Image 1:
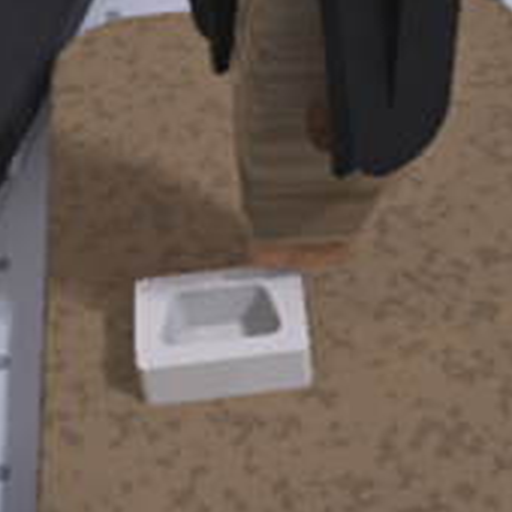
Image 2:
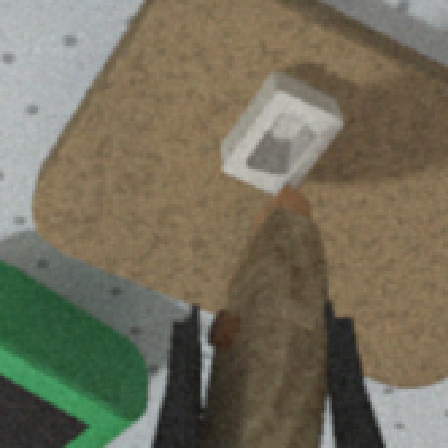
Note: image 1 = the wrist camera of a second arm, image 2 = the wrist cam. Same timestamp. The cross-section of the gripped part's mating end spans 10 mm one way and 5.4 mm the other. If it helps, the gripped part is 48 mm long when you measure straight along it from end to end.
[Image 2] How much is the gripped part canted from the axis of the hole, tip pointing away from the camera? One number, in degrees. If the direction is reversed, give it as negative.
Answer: -3
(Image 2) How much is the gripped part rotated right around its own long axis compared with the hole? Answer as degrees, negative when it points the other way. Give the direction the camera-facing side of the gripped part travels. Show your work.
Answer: Across its tip, its midline runs from [268, 203] to [299, 218]
Matched to the hole, that would run from [269, 202] to [299, 219]
So it's rolled about 2° left
Answer: -2
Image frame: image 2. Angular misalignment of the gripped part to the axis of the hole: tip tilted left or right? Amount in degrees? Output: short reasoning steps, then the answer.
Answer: Tip at [284, 211]
30 mm back along its center line: [264, 394]
If it were straight, that would be at [312, 382]
The difference has a component of 49.7 px left
At about 8.63 px/mm, that's 49.7 / 8.63 = 5.8 mm
Its back end leans asin(5.8 / 30) = 11° that way, so its tip points right
Answer: Right, 11°
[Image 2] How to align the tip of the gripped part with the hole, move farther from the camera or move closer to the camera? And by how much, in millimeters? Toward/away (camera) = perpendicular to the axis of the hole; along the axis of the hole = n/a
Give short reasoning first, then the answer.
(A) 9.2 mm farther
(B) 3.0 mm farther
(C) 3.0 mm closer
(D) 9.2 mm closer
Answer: Image 2: tip at [284, 211], hole at [282, 146]
Image 1: tip at [296, 245], hole at [220, 313]
Let g be the gap along the axis, d the offset away from image 2's camera, and s the offset to the right in image 2
s ≈ -1.3 mm
In image 2 it looks 9.1 mm out along the axis: 0.6 g + 0.8 d + 0.01 s = 9.1
In image 1 it looks 8.1 mm across the axis (right is positive): 0.8 d - 0.59 s = 8.1
Solving: g = 3.0 mm, d = 9.2 mm
Answer: D
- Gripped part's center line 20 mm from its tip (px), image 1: [319, 102]
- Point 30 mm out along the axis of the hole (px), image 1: [181, 68]
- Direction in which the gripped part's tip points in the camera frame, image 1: [-0.15, 0.65, 0.74]
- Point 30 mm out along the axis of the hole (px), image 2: [310, 303]
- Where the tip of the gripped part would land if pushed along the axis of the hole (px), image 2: [282, 197]
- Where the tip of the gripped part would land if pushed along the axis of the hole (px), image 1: [298, 266]
